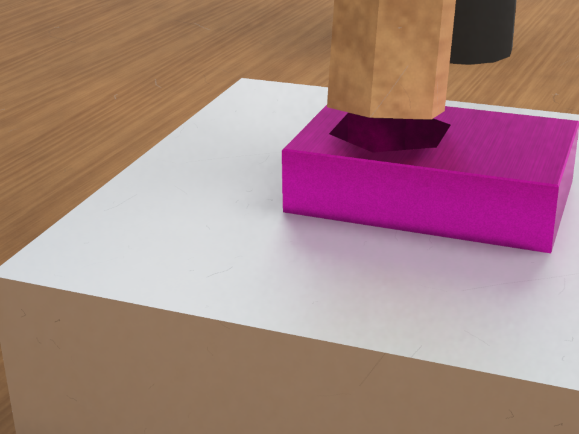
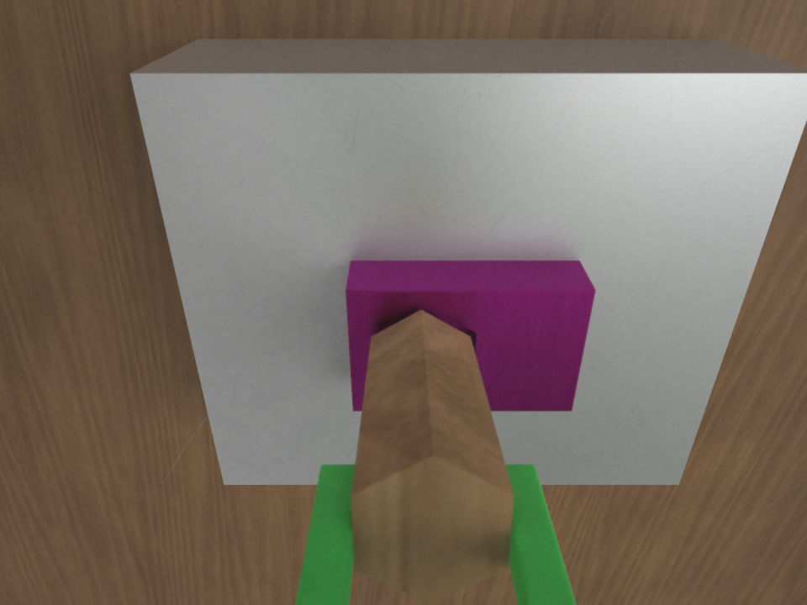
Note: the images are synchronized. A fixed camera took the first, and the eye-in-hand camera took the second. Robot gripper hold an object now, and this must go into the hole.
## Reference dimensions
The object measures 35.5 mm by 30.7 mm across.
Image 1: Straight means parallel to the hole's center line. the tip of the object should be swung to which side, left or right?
right
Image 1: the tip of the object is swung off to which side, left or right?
left
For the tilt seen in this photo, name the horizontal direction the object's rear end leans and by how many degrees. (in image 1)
Right, 3°
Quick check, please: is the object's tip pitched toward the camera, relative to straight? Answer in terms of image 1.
Yes
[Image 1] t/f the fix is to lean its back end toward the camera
true
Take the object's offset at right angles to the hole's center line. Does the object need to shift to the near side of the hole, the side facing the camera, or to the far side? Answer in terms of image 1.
near
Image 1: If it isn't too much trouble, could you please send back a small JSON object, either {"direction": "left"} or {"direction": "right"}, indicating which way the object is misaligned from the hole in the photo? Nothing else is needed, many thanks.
{"direction": "left"}
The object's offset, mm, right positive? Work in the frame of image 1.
-1.4 mm
